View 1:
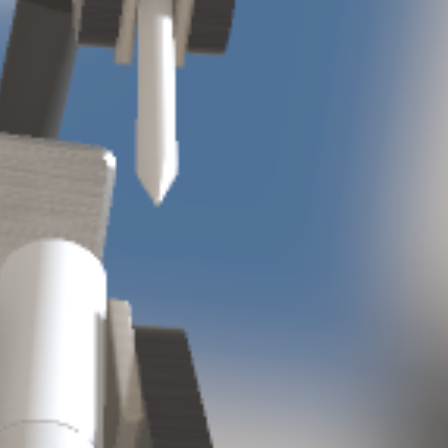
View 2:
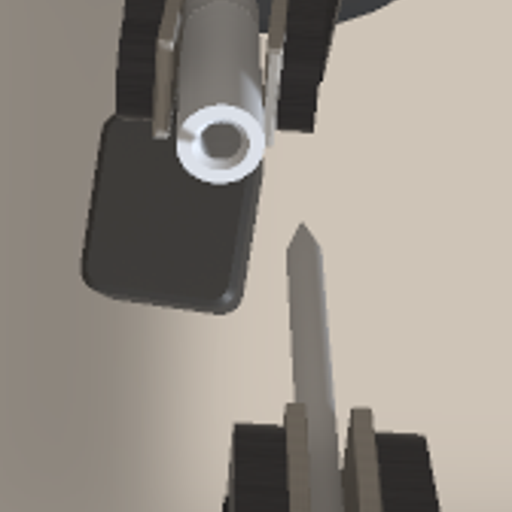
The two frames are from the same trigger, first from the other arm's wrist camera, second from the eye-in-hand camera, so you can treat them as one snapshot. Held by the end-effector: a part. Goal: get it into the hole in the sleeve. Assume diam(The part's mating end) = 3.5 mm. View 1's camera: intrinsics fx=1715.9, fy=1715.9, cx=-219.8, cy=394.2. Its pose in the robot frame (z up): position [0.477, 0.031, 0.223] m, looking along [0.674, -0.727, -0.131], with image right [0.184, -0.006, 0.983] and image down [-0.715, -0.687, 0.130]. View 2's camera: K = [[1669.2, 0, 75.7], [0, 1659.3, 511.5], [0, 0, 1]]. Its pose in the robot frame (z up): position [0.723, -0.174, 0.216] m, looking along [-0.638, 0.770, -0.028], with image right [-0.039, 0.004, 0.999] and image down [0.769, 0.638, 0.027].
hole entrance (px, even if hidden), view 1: (52, 285)
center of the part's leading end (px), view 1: (157, 202)
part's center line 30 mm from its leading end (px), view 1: (155, 41)
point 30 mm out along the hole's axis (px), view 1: (63, 113)
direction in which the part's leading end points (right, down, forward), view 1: [-0.16, 0.62, -0.77]
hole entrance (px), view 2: (220, 144)
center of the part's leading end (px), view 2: (301, 224)
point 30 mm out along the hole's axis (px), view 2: (221, 311)
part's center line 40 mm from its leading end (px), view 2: (320, 491)
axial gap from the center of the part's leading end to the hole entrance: 0.0092 m
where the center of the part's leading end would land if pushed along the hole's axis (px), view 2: (298, 177)
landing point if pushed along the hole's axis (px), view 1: (158, 260)
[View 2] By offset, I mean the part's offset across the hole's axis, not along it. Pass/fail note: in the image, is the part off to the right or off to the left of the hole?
Off to the right
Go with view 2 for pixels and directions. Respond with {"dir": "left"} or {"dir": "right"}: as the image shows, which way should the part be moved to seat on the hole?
{"dir": "left"}
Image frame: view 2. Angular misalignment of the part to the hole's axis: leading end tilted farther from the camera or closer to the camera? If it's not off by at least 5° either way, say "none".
none
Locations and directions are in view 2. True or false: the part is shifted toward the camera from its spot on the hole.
False
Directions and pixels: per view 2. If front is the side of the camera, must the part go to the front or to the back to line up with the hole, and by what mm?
To the front, 4.4 mm.
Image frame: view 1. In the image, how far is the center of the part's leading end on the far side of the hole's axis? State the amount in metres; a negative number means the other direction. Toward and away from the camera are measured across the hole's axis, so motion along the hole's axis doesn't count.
-0.0025
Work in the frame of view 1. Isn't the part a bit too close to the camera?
Yes
